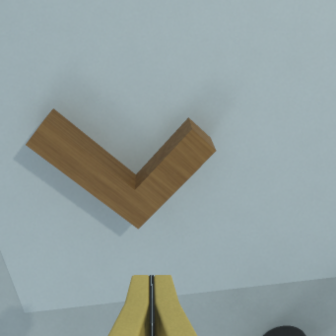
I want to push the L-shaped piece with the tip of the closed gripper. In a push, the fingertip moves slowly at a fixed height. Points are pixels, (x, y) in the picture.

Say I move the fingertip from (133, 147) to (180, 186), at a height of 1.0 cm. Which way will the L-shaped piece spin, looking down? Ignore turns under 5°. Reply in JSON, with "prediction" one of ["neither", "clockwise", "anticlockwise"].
{"prediction": "clockwise"}
